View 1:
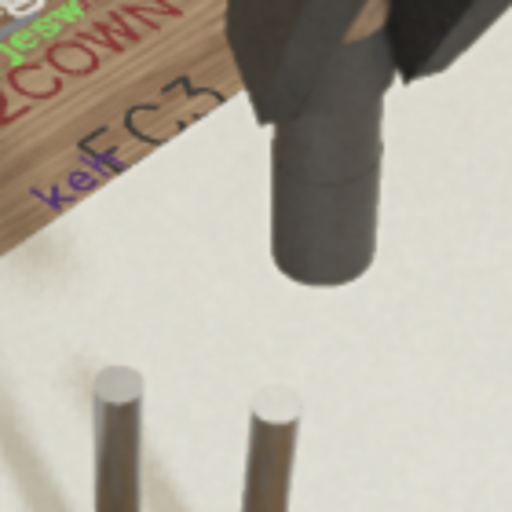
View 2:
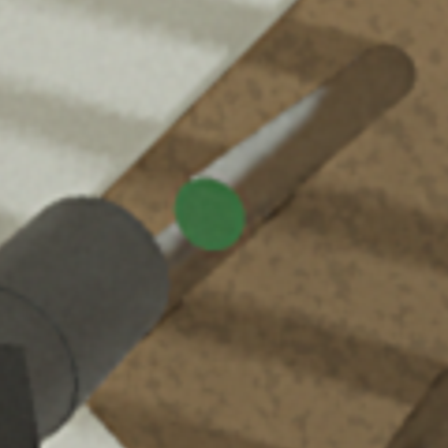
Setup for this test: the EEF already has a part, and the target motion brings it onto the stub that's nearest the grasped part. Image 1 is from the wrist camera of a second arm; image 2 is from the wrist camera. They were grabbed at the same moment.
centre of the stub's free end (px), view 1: (277, 403)
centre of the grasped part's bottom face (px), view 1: (323, 250)
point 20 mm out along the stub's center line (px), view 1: (287, 311)
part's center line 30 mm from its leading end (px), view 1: (329, 84)
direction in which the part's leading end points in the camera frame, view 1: [0.06, 0.57, 0.82]
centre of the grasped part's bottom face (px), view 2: (96, 268)
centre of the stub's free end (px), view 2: (209, 213)
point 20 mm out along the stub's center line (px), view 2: (132, 274)
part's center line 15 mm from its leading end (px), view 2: (22, 340)
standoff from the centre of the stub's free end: 30.7 mm
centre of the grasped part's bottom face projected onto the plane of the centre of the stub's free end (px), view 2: (218, 176)
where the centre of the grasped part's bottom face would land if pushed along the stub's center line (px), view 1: (303, 396)
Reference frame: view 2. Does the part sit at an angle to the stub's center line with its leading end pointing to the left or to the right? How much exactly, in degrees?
0°
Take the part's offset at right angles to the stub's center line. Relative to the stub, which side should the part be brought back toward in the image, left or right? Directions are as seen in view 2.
Left
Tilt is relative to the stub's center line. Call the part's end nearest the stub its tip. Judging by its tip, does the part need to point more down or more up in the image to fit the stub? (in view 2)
down
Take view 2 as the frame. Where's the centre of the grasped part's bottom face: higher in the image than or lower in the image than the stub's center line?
higher
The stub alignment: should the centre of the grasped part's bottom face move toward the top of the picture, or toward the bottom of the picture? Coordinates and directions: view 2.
down
